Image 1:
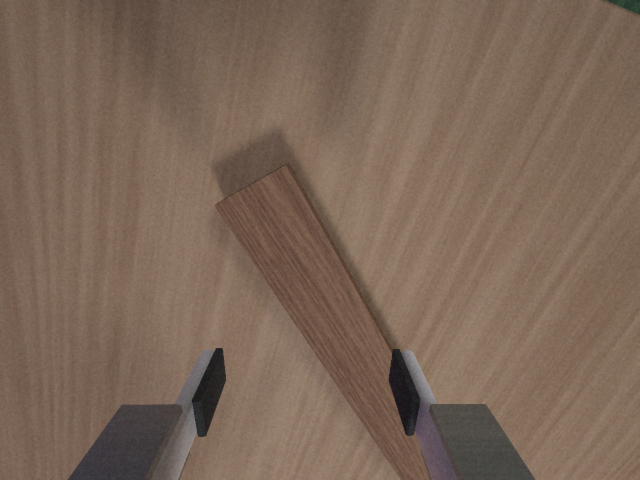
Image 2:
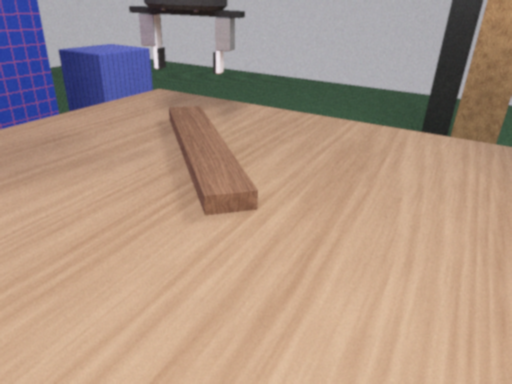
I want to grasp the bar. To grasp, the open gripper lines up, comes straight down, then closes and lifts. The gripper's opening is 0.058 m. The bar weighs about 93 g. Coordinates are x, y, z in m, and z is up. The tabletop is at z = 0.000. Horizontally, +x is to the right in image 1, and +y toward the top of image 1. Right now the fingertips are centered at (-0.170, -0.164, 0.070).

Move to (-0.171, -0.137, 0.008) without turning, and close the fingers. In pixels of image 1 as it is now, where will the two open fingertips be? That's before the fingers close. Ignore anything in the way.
(251, 235) and (361, 237)

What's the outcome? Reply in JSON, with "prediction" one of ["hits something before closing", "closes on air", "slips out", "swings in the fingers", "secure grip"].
{"prediction": "hits something before closing"}
